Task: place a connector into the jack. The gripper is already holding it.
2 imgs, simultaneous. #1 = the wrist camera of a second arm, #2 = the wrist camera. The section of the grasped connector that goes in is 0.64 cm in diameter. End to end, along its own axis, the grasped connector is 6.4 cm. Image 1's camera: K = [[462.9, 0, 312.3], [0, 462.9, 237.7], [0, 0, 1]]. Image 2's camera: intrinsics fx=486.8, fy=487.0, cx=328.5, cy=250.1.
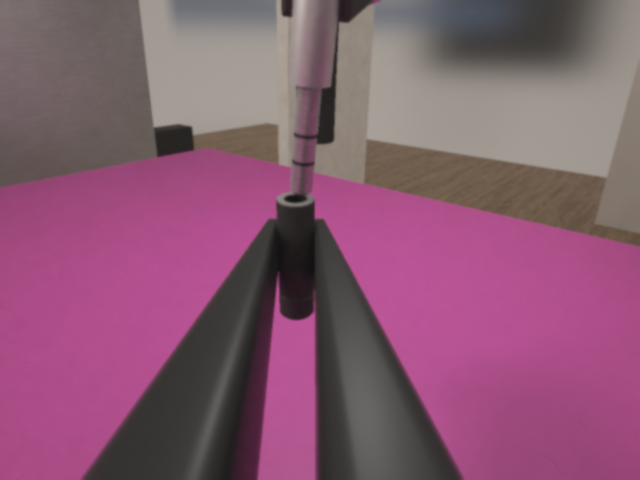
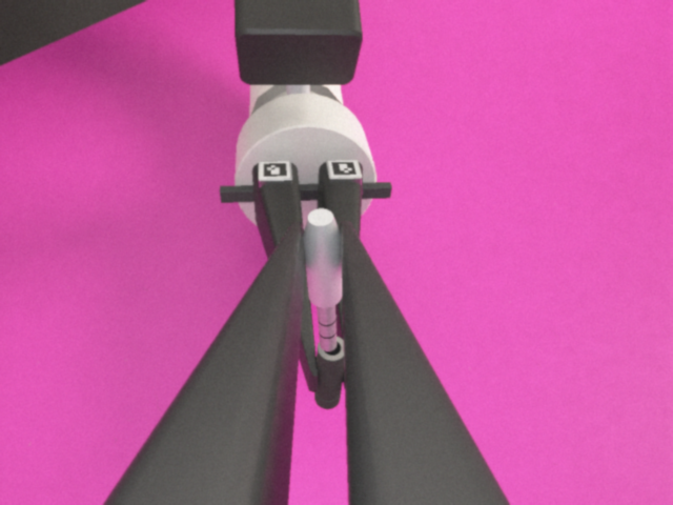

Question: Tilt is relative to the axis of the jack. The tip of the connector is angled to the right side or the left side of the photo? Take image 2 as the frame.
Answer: It is angled to the right side.
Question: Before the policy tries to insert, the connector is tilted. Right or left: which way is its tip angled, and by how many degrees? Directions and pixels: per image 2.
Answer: Right, 5 degrees
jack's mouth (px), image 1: (295, 198)
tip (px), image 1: (300, 192)
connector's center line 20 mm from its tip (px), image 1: (306, 122)
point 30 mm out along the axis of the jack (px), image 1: (294, 90)
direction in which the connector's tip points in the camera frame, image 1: [-0.09, 0.88, 0.46]
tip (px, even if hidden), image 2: (328, 345)
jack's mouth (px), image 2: (332, 347)
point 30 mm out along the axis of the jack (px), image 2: (336, 297)
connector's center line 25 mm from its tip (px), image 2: (325, 303)
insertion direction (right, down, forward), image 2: [-0.05, 0.70, 0.72]
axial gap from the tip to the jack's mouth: 1.8 mm
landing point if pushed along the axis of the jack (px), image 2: (328, 348)
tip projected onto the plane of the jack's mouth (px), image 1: (300, 198)
